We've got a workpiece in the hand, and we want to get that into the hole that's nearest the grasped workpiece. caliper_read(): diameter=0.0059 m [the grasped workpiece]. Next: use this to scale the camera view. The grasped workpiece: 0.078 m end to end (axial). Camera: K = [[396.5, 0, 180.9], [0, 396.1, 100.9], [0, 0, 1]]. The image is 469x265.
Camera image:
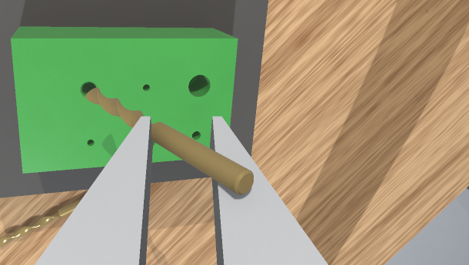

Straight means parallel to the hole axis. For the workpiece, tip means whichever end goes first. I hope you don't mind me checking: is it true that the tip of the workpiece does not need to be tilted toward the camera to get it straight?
Yes
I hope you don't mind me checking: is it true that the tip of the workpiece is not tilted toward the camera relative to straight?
No
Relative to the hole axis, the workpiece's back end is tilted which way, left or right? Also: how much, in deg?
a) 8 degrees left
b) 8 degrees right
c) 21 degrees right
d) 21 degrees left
c
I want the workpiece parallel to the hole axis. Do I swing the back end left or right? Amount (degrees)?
21 degrees left
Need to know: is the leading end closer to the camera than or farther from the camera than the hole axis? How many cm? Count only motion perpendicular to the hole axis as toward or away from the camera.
0.6 cm closer
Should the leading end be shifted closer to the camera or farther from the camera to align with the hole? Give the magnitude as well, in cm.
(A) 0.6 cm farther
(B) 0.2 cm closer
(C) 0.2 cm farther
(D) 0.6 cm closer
A
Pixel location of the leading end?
(91, 93)
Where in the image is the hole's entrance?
(89, 89)
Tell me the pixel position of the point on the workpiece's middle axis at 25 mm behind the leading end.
(125, 112)
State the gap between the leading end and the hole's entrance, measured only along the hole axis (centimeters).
2.4
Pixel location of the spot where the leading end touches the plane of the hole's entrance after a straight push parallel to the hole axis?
(88, 76)
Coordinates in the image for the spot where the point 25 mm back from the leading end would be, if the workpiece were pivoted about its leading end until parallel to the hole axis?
(96, 116)
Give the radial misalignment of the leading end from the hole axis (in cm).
0.6
